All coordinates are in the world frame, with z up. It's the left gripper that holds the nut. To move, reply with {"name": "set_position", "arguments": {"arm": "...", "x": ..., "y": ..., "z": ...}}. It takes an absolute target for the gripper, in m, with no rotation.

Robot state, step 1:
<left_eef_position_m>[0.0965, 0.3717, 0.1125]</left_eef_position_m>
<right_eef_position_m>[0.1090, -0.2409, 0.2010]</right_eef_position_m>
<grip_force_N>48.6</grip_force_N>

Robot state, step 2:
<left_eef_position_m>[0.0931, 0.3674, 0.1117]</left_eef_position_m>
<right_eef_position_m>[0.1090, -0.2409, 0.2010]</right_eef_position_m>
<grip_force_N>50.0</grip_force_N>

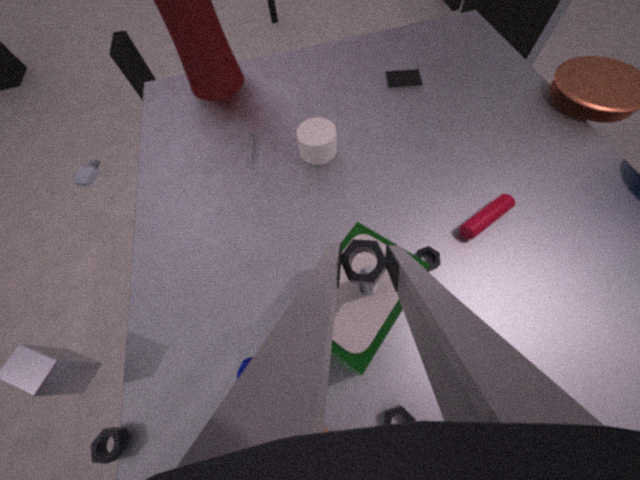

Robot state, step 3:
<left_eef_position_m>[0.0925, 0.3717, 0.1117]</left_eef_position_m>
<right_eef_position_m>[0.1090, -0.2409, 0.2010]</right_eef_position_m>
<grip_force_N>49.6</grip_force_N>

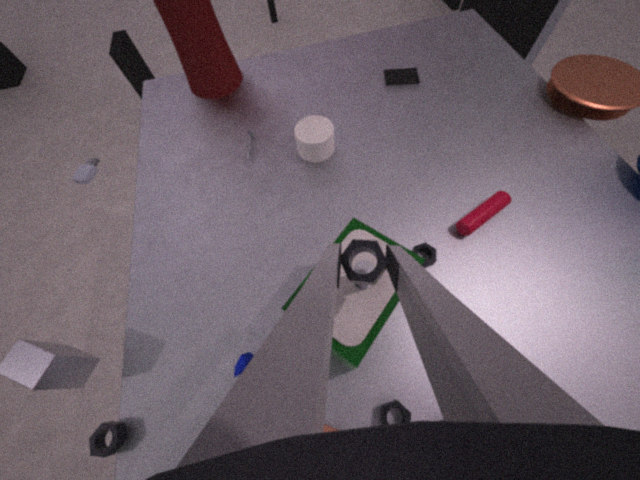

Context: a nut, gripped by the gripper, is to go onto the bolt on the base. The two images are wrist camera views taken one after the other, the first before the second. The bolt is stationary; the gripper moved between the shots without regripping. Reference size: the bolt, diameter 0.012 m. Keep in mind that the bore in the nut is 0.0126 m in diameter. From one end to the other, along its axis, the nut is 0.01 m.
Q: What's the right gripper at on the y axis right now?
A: -0.2409 m
